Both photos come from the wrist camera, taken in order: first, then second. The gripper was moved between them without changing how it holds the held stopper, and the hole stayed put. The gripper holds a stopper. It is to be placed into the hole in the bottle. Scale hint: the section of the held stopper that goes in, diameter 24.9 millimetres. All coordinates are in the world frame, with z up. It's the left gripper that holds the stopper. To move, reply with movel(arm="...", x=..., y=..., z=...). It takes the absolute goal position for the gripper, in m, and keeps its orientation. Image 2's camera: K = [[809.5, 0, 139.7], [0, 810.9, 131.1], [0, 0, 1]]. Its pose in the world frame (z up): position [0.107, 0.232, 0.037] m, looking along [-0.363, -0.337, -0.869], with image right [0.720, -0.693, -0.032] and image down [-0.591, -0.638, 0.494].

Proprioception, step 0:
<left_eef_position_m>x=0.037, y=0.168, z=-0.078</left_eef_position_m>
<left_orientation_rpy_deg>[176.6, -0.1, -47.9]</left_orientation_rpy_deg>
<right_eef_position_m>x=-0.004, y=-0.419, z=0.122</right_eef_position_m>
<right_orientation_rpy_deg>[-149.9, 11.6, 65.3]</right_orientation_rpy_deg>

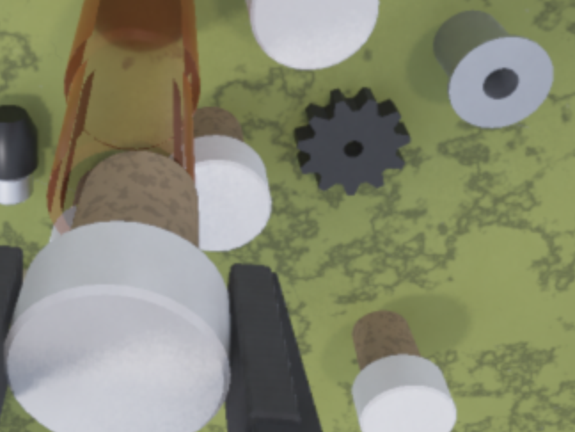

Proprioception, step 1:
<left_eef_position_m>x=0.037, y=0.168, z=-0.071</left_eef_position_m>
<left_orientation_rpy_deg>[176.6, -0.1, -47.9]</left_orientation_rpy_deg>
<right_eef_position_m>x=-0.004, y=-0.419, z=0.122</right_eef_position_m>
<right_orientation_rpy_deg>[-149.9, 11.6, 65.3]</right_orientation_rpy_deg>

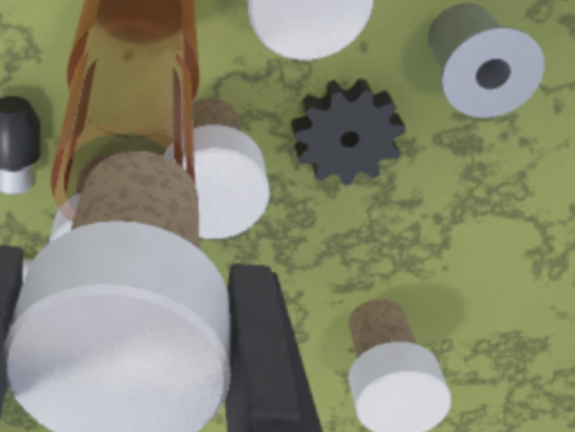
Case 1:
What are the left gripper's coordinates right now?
x=0.037, y=0.168, z=-0.071

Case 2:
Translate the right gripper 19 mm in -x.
movel(arm="right", x=-0.023, y=-0.419, z=0.122)

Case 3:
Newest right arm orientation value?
[-149.9, 11.6, 65.3]
